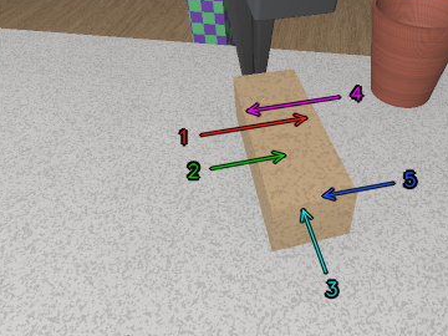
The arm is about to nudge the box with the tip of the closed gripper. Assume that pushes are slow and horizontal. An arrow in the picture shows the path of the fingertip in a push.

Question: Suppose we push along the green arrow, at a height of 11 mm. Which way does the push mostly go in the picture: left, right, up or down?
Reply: right

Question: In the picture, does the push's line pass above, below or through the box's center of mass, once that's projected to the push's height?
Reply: Through it

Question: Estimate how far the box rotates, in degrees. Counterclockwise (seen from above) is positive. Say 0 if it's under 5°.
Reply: 0
